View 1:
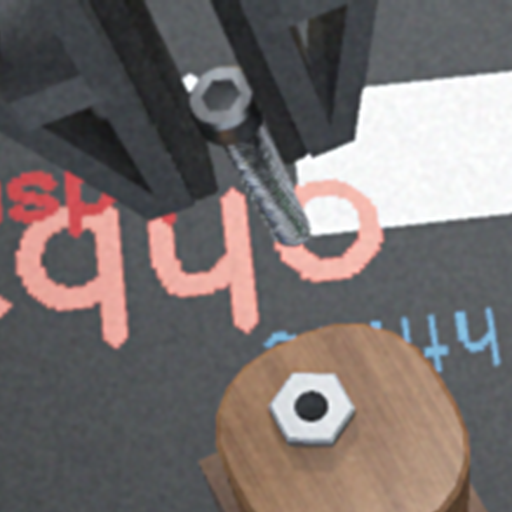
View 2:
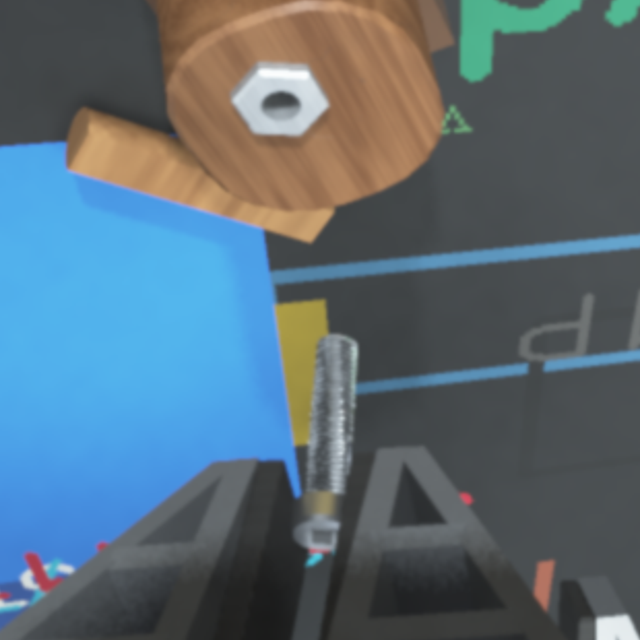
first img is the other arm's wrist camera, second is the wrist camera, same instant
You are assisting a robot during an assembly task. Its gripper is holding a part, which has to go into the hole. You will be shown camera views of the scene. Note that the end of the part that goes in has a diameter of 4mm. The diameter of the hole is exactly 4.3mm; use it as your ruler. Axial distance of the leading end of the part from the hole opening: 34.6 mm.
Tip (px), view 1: x=293, y=231
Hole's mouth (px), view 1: x=311, y=406
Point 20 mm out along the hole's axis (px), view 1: x=293, y=320
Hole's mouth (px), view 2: x=281, y=106
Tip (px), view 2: x=337, y=345
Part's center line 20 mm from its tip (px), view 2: x=324, y=522
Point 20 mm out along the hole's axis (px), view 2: x=302, y=242
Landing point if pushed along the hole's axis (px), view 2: x=295, y=97
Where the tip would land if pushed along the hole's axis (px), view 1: x=324, y=396
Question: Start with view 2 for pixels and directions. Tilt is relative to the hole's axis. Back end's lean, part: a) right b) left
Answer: b
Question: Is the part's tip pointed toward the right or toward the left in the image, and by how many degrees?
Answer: Toward the right, 11°
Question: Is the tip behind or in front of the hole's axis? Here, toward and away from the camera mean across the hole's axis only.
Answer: In front
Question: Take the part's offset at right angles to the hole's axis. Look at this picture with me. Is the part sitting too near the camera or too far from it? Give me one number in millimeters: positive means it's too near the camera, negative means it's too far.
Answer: +1.1 mm
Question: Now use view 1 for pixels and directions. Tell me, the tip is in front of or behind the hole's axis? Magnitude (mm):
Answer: Behind, 1.0 mm
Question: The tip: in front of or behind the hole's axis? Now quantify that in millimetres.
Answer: Behind, 1.0 mm
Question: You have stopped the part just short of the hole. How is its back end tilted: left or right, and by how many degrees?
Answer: Left, 11°
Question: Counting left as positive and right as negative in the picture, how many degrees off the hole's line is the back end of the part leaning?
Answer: 11°
